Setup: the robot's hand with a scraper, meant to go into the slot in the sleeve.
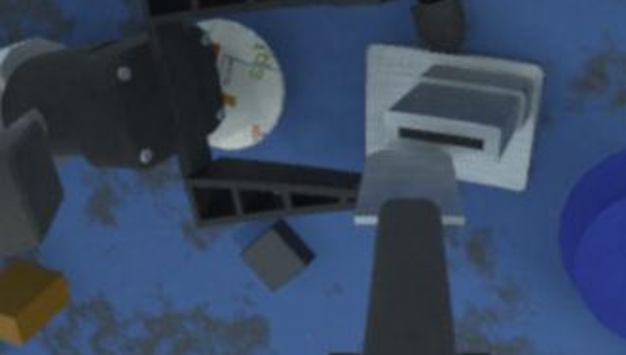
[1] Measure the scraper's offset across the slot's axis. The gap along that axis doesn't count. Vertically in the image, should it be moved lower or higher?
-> Higher
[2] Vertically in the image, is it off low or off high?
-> Low
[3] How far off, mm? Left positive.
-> 10.1 mm
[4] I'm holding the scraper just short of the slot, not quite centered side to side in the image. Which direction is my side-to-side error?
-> Leftward.
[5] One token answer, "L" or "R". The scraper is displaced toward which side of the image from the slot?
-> L
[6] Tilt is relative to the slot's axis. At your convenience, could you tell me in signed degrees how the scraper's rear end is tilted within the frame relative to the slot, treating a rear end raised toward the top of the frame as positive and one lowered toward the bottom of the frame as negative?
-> +6°
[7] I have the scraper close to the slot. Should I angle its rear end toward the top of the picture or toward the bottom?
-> Bottom
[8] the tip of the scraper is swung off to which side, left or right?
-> left
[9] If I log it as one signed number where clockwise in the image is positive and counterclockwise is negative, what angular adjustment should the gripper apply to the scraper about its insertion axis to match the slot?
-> 3°
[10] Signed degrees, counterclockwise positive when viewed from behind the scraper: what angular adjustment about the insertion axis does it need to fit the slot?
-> -3
